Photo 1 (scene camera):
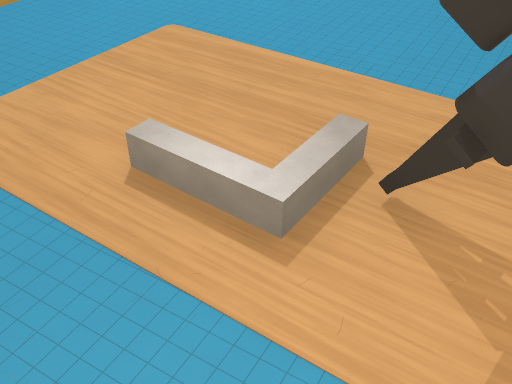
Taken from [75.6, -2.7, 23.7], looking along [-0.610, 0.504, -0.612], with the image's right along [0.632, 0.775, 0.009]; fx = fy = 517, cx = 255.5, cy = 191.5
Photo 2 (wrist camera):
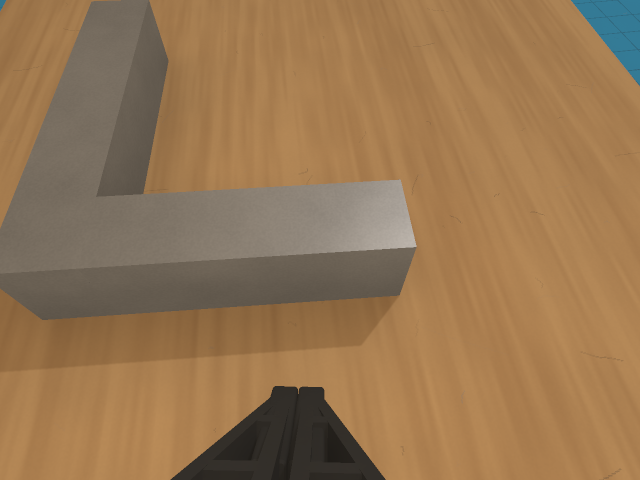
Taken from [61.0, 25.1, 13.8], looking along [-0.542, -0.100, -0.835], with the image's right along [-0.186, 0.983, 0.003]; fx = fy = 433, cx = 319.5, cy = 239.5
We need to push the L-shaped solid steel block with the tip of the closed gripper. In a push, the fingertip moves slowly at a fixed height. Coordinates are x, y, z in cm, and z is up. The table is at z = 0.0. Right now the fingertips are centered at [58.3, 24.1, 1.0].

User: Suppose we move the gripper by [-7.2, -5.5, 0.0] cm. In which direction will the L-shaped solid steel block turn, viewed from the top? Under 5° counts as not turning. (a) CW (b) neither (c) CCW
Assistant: c

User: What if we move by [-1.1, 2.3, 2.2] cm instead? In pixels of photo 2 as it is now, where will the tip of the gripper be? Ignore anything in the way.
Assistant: [394, 357]
